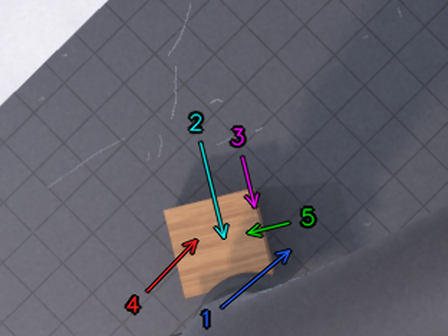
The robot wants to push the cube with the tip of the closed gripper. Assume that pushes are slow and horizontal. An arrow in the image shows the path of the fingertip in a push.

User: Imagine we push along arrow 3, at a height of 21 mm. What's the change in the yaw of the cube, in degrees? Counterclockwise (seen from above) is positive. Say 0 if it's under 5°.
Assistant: -14
